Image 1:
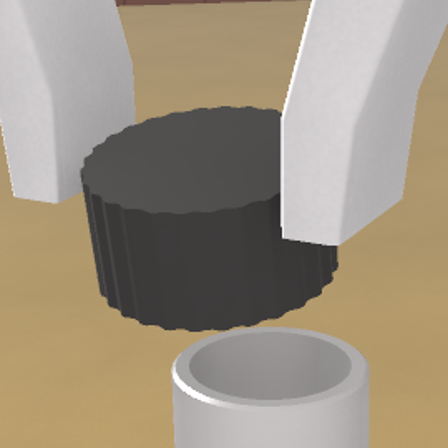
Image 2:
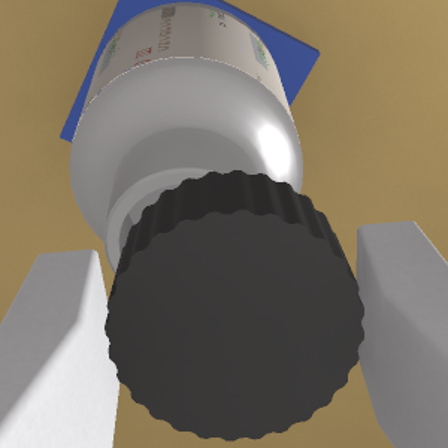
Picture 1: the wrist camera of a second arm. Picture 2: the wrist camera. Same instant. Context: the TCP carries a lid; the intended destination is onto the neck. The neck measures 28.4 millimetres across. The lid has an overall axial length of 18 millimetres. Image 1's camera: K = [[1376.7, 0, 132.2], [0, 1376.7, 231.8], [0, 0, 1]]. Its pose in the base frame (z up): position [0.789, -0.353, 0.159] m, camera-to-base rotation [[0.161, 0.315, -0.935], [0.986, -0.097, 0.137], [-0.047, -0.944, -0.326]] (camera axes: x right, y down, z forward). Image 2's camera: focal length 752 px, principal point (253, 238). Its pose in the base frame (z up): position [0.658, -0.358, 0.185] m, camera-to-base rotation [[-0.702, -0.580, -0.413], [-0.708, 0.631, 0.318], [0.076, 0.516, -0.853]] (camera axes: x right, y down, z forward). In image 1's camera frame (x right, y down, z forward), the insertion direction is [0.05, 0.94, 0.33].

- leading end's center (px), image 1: (217, 267)
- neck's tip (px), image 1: (269, 364)
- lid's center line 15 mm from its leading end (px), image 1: (206, 172)
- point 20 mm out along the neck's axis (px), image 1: (267, 233)
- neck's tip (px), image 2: (188, 244)
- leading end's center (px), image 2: (232, 277)
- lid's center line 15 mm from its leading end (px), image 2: (235, 323)
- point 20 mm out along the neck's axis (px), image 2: (188, 315)
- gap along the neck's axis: 14.5 mm
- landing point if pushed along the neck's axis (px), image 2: (227, 229)
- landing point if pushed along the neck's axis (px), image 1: (219, 361)
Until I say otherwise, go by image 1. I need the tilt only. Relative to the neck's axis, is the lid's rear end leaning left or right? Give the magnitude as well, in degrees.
left, 4°
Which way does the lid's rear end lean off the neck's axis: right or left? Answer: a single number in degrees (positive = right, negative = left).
-4
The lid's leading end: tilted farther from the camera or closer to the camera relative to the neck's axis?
farther
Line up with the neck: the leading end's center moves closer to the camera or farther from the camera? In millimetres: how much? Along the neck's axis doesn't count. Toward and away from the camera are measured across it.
closer, 1.3 mm
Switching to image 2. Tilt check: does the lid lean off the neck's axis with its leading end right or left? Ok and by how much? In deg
right, 1°
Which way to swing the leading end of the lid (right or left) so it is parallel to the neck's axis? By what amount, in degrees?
left, 1°
